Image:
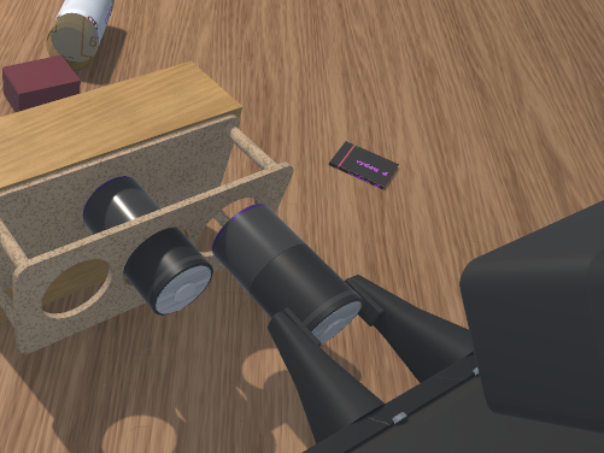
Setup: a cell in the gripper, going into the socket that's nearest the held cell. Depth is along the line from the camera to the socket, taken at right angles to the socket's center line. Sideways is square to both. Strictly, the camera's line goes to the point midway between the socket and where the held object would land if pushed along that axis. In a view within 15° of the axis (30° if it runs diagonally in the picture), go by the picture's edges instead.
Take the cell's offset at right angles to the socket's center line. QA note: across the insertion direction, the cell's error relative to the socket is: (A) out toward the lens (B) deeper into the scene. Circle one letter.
A
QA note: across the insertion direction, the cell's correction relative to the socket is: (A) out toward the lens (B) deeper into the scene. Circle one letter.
B
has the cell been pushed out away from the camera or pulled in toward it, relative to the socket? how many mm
pulled in toward the camera, 3.8 mm
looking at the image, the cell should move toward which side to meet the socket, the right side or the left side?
the left side
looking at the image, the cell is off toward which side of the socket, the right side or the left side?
the right side
